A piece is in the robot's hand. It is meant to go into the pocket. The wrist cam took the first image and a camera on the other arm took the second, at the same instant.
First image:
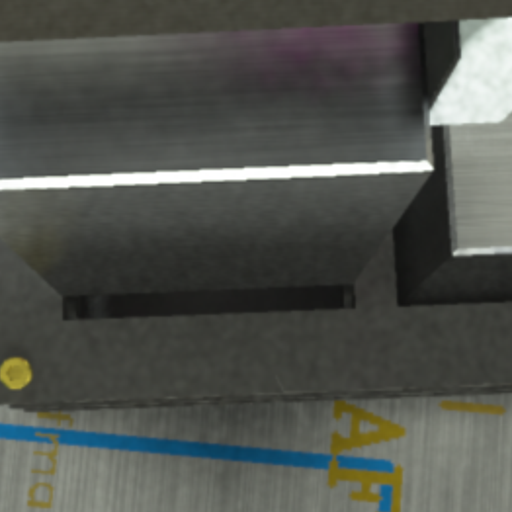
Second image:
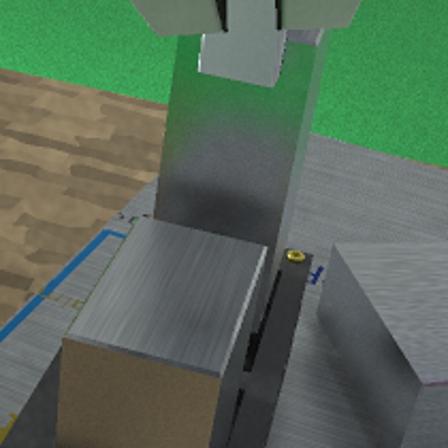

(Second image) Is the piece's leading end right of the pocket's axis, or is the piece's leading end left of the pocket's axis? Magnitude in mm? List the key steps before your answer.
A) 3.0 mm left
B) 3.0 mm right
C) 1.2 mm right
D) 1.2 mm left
Lower end at x=219, y=272, pocket at x=210, y=303
Gap along the axis ≈ 11.4 mm
Pushed straight in, it lands at x=213, y=304
Its miss has a component of 4.0 px right
Scale that way ≈ 3.41 px/mm
Offset = 4.0 / 3.41 = 1.2 mm
Answer: C
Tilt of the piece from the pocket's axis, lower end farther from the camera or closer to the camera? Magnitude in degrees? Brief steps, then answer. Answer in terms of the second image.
If it were straight, the piece would be seen about 58° from end-on
It's seen about 58° from end-on
Its back end leans 58 - 58 = 0°
Answer: 0°
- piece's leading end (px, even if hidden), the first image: x=203, y=204
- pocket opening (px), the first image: x=205, y=223
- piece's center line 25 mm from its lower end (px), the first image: x=199, y=168
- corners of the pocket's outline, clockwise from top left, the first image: x=58, y=140, x=345, y=127, x=355, y=308, x=62, y=320
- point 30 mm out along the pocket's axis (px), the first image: x=201, y=185
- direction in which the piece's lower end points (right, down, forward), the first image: [0.03, 0.13, 0.99]
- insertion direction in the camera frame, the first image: [0.03, 0.13, 0.99]
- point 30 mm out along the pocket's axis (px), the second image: x=225, y=215
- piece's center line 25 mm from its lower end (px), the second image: x=233, y=196
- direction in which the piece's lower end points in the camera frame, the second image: [-0.17, 0.88, 0.44]
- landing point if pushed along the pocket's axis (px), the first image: x=204, y=217
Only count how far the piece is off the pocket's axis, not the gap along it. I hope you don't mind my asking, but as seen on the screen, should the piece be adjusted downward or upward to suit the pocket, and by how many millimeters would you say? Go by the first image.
Downward, 1.2 mm
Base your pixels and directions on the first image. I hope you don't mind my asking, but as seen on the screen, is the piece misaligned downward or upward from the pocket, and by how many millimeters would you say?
Upward, 1.2 mm
